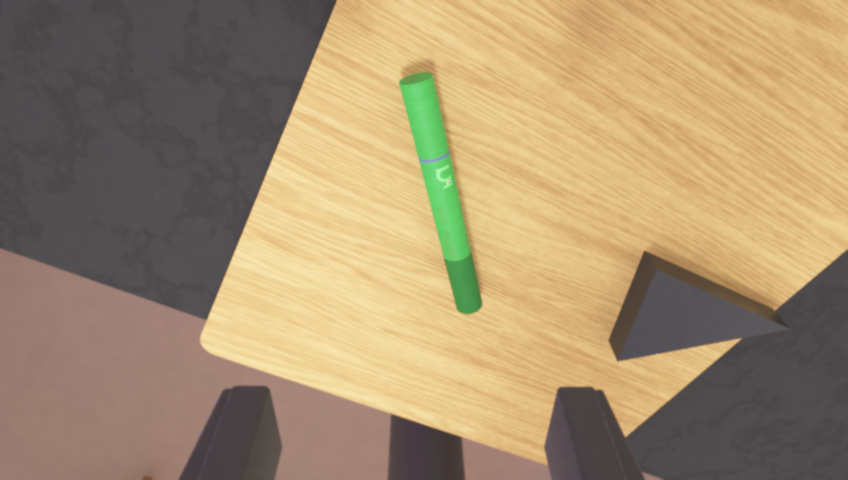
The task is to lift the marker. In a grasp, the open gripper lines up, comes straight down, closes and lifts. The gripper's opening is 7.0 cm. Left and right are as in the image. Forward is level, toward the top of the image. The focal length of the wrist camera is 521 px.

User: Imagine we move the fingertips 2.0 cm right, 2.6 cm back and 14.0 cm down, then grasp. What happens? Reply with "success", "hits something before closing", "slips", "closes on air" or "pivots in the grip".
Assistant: closes on air

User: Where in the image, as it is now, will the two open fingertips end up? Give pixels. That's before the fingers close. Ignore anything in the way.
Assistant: (386, 219) and (523, 220)

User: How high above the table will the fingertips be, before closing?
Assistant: 2.2 cm

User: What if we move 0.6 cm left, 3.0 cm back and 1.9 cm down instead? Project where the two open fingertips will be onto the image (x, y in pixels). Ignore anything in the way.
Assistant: (284, 427) and (504, 428)

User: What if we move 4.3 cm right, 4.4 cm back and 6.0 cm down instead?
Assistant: (434, 362) and (609, 362)

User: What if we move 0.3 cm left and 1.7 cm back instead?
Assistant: (275, 459) and (529, 459)

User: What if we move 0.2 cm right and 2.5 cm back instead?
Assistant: (297, 476) and (544, 476)

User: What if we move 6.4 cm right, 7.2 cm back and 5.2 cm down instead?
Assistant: (485, 423) and (653, 423)

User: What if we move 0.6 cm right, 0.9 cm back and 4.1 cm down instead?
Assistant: (327, 331) and (538, 332)

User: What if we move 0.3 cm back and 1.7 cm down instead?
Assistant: (291, 375) and (536, 376)
